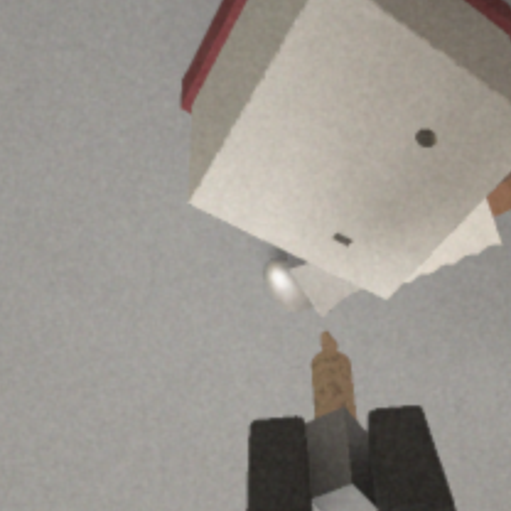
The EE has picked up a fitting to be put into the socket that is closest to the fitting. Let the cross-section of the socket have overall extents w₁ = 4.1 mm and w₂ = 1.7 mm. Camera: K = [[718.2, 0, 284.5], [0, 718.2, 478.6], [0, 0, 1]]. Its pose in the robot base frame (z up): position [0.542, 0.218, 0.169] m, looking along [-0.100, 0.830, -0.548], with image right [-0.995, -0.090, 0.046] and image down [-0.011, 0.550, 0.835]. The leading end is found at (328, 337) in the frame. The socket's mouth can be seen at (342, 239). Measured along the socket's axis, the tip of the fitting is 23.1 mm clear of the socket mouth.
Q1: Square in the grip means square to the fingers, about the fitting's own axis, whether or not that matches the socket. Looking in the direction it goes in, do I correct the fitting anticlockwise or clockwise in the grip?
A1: clockwise
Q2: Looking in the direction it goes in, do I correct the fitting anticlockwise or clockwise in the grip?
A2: clockwise
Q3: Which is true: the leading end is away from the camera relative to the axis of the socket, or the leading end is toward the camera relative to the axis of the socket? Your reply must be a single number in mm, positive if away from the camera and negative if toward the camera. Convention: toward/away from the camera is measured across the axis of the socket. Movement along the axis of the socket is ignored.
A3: 3.8
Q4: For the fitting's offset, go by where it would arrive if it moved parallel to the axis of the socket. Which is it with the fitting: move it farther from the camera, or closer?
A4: Move it closer to the camera, 3.8 mm.
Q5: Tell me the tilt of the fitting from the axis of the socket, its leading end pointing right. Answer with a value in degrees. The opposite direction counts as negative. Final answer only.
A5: 1
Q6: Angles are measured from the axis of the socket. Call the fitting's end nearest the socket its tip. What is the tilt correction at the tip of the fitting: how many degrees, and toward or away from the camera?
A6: 2° toward the camera
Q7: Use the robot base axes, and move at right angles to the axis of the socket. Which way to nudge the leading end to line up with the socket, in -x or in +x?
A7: -x
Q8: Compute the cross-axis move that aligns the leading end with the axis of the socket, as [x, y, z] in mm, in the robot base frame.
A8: [-4.1, -4.9, 0.0]
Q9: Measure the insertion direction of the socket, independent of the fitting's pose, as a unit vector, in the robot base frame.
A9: [0.00, 0.00, -1.00]
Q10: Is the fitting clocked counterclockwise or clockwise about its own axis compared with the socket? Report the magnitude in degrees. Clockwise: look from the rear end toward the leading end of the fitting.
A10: Hard to tell from this view: somewhere between 37° clockwise and 0°. A closer look or another angle would help.
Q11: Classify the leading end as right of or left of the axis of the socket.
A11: Left
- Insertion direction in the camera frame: [-0.05, -0.83, 0.55]
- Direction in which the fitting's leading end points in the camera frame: [-0.03, -0.82, 0.57]
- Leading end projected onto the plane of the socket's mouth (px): (319, 258)
